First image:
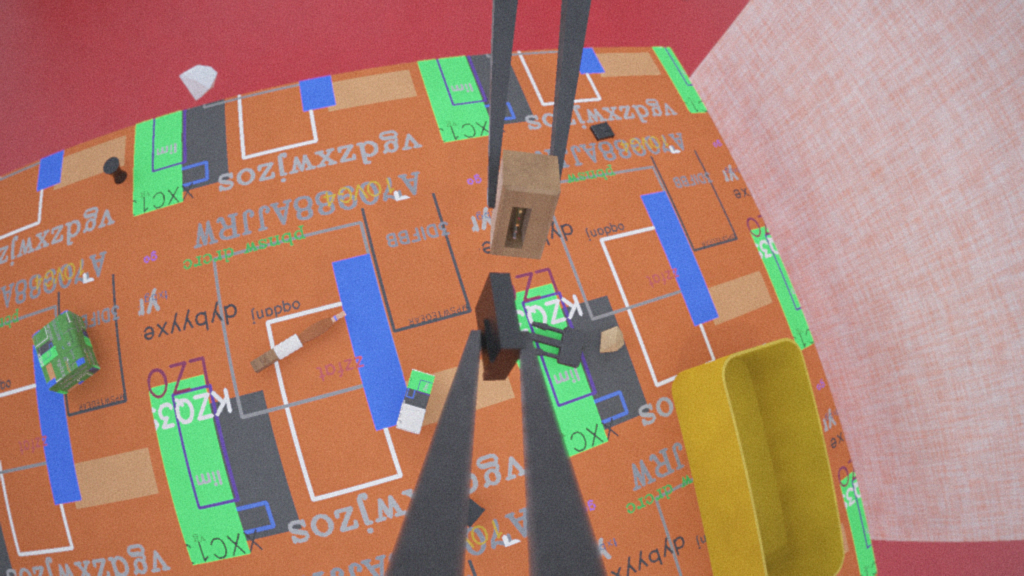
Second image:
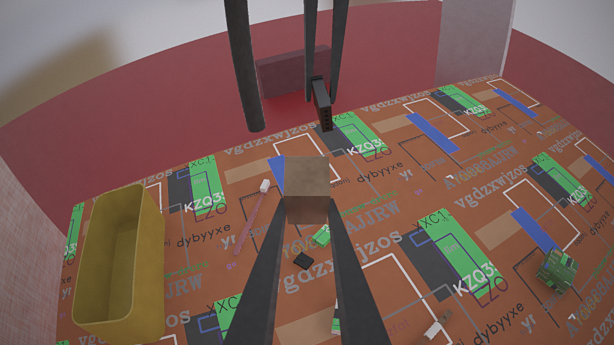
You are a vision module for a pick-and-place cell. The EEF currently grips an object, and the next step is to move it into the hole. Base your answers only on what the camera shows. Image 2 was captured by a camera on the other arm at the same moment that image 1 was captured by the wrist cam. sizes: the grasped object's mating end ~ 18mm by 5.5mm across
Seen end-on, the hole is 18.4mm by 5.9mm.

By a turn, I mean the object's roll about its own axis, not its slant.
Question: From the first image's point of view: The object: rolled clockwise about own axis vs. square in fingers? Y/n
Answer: Yes
